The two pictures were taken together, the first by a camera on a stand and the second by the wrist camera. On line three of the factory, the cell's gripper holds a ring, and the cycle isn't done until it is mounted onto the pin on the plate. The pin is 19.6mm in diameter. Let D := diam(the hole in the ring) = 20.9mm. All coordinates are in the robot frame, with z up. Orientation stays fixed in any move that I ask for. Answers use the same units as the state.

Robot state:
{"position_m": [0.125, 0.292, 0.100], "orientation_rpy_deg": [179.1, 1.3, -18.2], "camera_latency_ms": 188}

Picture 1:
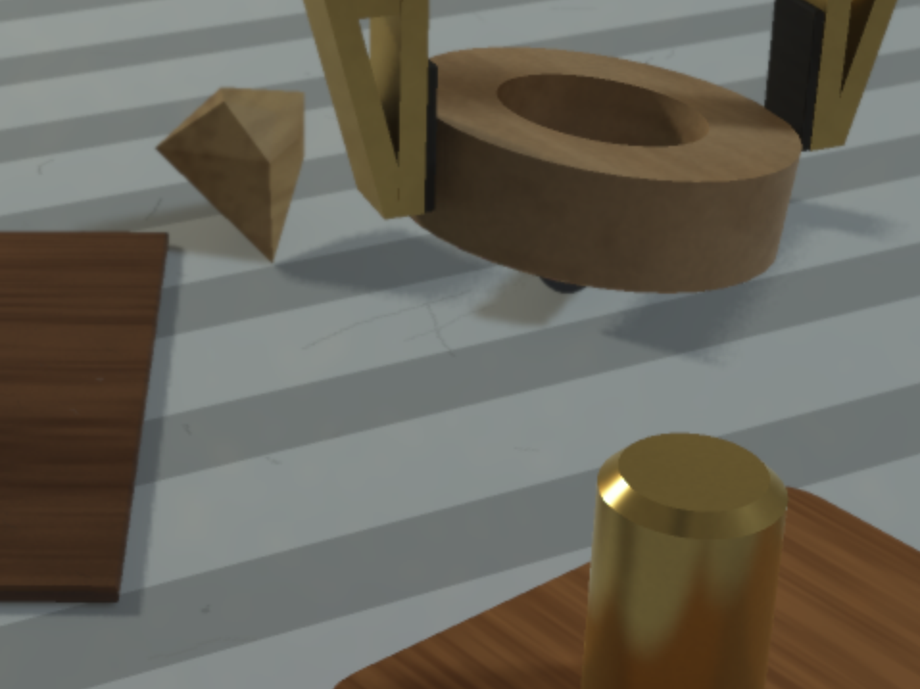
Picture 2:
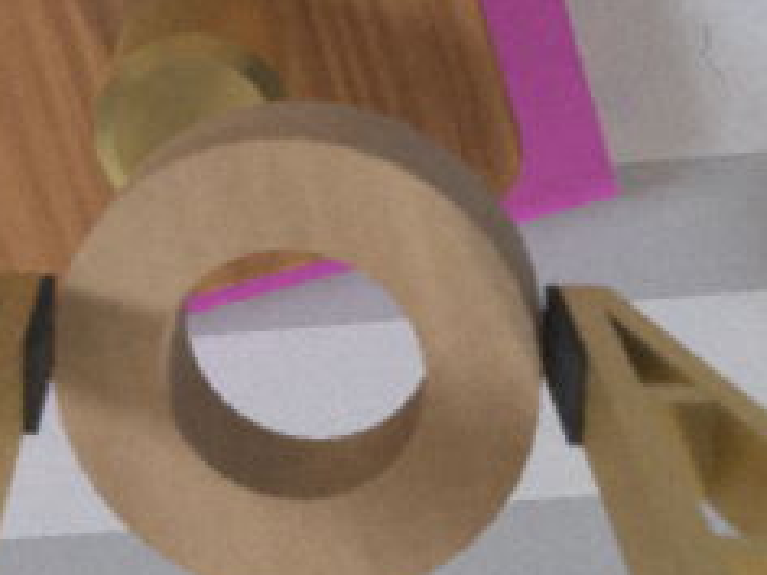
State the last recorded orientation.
[179.1, 1.3, -18.2]

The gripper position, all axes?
[0.125, 0.292, 0.100]

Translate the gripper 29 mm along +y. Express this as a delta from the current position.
[0.000, 0.029, 0.000]
